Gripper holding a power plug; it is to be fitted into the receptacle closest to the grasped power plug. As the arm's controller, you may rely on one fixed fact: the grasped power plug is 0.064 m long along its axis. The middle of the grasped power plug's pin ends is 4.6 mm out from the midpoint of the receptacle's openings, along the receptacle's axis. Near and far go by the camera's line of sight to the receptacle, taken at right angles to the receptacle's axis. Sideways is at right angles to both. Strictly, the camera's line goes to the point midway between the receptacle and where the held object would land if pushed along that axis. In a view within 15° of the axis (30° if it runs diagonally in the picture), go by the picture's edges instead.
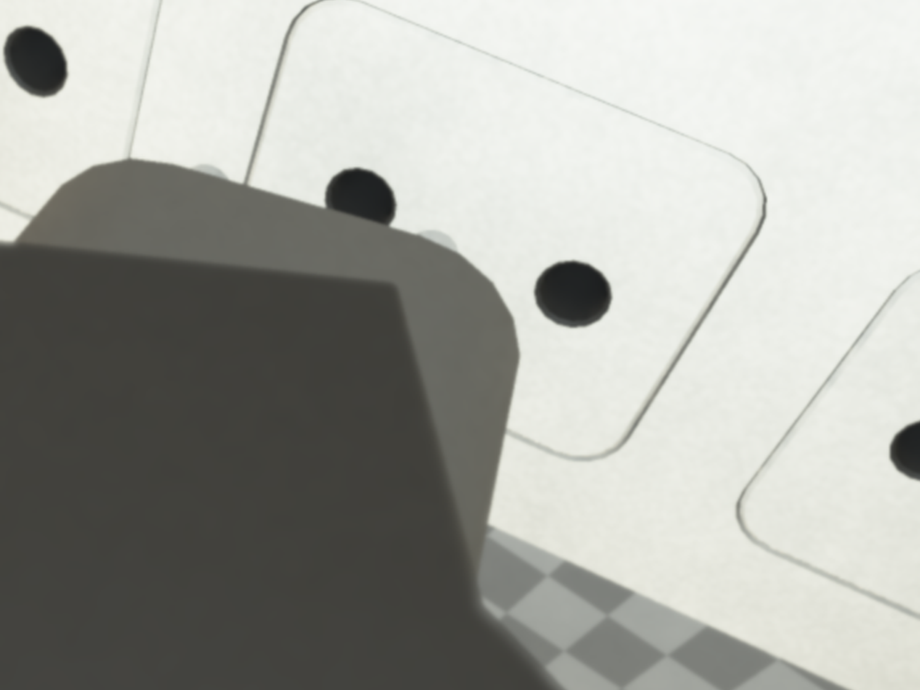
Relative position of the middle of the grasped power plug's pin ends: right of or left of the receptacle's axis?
left

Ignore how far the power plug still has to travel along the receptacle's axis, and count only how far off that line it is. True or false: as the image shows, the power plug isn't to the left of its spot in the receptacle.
False

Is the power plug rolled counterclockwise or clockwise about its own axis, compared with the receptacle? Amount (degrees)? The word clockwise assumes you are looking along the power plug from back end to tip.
5 deg counterclockwise

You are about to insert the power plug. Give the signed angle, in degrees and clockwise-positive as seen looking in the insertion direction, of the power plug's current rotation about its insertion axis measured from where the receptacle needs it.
-5°

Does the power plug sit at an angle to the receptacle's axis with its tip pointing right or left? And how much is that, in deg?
5 deg left

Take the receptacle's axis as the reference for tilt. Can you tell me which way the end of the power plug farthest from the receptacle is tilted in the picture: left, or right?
Right

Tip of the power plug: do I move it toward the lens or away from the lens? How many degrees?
Toward the lens, 5°

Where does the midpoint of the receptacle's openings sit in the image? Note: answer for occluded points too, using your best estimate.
[465, 248]

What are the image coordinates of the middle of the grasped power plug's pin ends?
[319, 219]

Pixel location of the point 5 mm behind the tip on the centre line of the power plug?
[306, 247]

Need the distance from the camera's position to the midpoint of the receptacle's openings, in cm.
11.5 cm

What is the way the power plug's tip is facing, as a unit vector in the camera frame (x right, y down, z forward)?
[0.28, -0.62, 0.74]

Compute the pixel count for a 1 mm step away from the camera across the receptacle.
10.8

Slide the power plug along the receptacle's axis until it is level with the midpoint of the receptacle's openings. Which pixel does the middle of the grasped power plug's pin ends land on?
[337, 193]

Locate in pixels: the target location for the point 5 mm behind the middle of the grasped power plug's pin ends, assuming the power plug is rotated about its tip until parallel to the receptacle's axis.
[298, 248]
